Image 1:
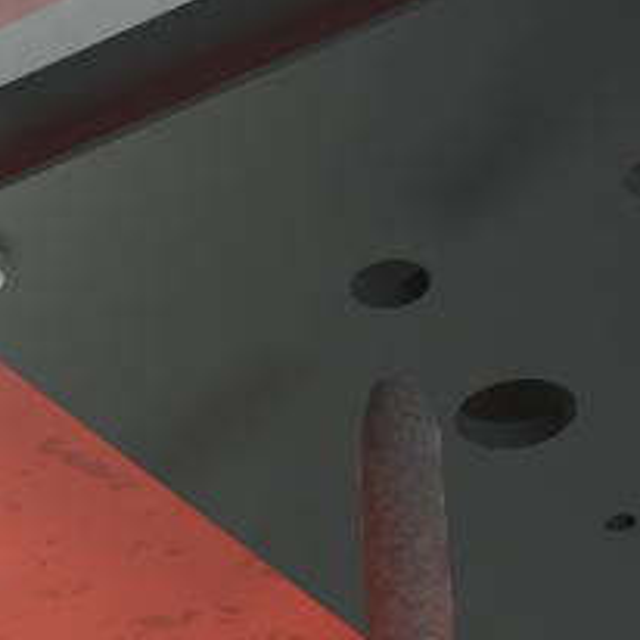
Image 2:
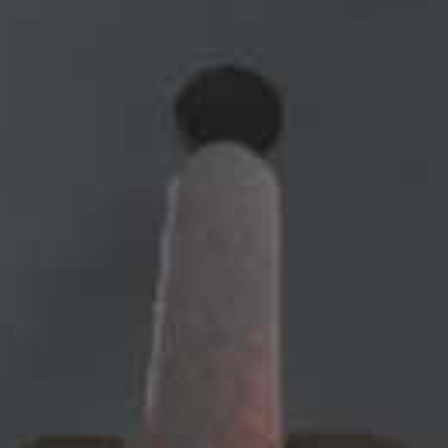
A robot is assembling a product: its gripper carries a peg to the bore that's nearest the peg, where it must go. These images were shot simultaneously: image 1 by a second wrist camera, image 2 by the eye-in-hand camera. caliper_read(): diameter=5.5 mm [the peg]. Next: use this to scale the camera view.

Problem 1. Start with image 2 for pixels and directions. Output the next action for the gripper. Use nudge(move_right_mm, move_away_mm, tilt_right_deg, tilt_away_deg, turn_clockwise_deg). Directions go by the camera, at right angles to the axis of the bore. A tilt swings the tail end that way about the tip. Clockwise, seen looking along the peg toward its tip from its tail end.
nudge(0.0, 0.0, 0, 0, 0)
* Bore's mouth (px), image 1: [390, 284]
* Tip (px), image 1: [396, 391]
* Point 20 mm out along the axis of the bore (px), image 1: [405, 548]
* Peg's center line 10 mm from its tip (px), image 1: [403, 530]
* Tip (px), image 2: [225, 175]
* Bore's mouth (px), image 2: [228, 117]
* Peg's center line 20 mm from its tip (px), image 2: [217, 334]
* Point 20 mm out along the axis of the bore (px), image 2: [219, 259]
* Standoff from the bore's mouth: 8.8 mm
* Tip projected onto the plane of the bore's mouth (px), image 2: [228, 117]
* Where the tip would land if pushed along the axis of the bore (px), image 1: [390, 284]
